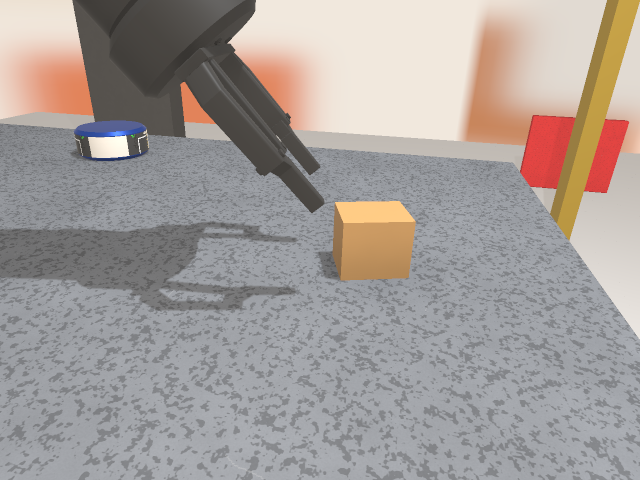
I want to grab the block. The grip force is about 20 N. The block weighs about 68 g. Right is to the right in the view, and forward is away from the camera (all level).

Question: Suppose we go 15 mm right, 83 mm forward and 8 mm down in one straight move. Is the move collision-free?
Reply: Yes.
